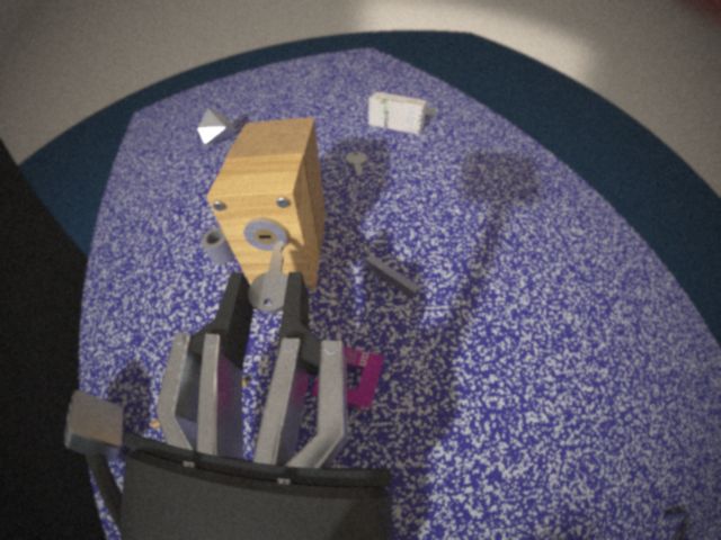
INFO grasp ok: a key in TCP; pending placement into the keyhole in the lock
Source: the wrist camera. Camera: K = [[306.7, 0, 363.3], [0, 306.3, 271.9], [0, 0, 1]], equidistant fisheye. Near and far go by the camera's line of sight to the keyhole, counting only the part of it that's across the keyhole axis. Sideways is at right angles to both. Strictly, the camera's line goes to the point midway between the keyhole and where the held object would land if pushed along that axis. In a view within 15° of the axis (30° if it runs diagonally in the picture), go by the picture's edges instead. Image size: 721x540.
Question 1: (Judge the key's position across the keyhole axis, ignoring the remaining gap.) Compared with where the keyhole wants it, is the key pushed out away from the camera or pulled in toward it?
Pulled in
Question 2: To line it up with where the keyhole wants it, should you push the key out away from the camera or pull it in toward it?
Push out
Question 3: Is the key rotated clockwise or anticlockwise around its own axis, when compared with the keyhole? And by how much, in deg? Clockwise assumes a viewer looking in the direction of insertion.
Hard to tell from this view: probably between 26° clockwise and 10° anticlockwise. I'd look again from closer, or from another side.
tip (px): (281, 242)
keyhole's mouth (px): (265, 236)
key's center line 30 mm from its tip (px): (270, 293)
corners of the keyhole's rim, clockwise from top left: (258, 235), (270, 234), (271, 238), (259, 238)
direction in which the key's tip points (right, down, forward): [0.01, -0.82, 0.57]
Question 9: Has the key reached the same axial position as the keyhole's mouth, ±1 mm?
no
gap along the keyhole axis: 4.4 mm
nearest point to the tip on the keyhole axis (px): (263, 243)
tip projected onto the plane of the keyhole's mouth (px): (282, 235)
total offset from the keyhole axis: 9.7 mm
